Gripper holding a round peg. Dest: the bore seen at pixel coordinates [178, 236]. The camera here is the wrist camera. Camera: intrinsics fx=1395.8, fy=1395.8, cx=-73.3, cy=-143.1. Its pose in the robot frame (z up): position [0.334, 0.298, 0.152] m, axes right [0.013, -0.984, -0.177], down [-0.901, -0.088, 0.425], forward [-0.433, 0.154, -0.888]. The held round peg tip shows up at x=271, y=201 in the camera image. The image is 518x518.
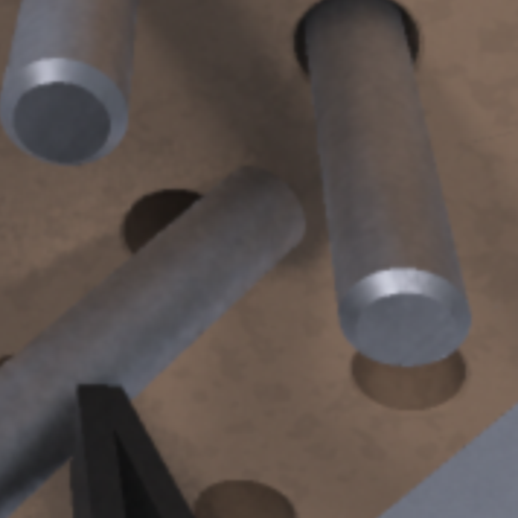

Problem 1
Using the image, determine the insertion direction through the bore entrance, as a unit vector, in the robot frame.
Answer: [0.00, 0.00, -1.00]

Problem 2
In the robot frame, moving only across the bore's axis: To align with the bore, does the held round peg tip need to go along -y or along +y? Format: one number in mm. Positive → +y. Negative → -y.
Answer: 9

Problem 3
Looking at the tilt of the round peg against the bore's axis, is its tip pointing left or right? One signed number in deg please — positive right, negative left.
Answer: 34.7

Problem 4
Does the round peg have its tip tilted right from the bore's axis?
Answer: Yes

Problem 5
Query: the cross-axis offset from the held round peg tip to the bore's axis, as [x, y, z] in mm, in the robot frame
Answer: [-7.8, 8.7, 0.0]

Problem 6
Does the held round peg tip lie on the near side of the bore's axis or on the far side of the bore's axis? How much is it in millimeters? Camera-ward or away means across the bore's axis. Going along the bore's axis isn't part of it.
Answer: 7 mm to the near side

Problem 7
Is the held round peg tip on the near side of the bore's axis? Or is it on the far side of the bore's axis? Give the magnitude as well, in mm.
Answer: 7 mm to the near side

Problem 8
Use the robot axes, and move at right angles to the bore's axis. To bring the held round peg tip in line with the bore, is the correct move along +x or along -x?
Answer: -x

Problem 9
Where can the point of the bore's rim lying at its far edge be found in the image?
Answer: x=180, y=279

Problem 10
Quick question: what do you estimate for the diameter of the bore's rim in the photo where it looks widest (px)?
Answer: 112

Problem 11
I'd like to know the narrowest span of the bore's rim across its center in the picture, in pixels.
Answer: 86

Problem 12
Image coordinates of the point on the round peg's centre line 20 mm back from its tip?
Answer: x=154, y=306

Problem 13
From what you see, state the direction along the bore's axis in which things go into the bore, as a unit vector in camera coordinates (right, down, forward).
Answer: [0.18, -0.42, 0.89]

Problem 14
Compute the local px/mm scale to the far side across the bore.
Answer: 7.4

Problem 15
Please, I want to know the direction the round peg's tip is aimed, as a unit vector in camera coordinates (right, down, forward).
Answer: [0.70, -0.34, 0.62]

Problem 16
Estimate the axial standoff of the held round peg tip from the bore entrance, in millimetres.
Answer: 2

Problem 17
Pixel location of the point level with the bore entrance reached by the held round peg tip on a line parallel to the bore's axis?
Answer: x=270, y=188
